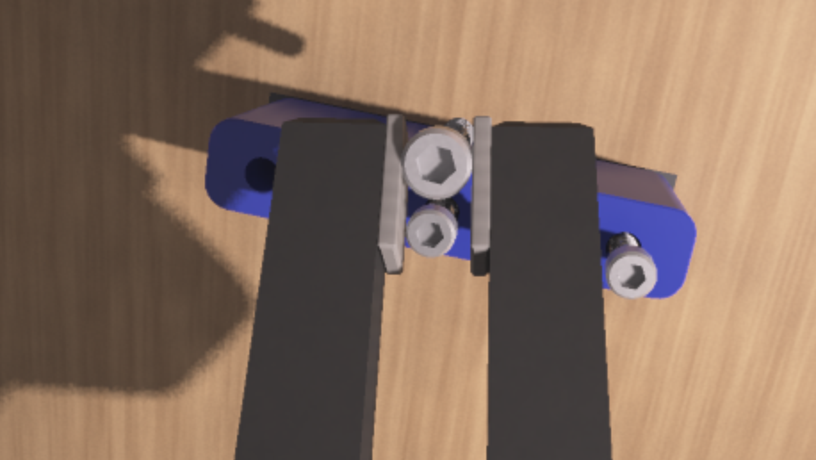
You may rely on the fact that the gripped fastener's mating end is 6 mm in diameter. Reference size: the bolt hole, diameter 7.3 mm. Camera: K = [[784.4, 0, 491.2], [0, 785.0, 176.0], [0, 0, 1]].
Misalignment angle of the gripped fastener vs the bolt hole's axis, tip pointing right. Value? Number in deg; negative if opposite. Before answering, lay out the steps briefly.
Tip at (458, 133)
30 mm back along its center line: (445, 152)
If it were straight, that would be at (435, 166)
The difference has a component of 9.6 px right
At about 6.77 px/mm, that's 9.6 / 6.77 = 1.4 mm
Its back end leans asin(1.4 / 30) = 3° that way, so its tip points left
=> -3
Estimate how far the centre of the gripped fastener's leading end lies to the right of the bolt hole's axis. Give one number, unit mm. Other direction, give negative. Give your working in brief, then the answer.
Tip at (458, 133), bolt hole at (262, 174)
Gap along the axis ≈ 12.2 mm
Pushed straight in, it lands at (465, 123)
Its miss has a component of 205.7 px right
Scale that way ≈ 4.86 px/mm
Offset = 205.7 / 4.86 = 42.3 mm
=> +42.3
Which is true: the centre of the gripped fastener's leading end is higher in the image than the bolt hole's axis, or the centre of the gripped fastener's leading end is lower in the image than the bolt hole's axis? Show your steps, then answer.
Tip at (458, 133), bolt hole at (262, 174)
Gap along the axis ≈ 12.2 mm
Pushed straight in, it lands at (465, 123)
Its miss has a component of 54.2 px toward the top of the picture
Scale that way ≈ 4.86 px/mm
Offset = 54.2 / 4.86 = 11.2 mm
=> Higher
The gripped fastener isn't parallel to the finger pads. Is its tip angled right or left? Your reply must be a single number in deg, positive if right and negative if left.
+2
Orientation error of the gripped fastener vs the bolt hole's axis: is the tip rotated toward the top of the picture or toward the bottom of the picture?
Down
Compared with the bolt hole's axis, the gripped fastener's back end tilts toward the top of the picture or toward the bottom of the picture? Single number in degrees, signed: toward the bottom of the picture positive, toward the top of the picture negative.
-4
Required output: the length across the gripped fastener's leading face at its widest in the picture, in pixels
31
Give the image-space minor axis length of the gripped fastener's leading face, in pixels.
31
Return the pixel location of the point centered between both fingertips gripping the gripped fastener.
(440, 132)
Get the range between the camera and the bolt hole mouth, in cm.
16.9 cm
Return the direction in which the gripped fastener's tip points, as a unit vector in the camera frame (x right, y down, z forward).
[0.03, -0.15, 0.99]
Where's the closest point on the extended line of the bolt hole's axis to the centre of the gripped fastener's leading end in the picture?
(239, 188)
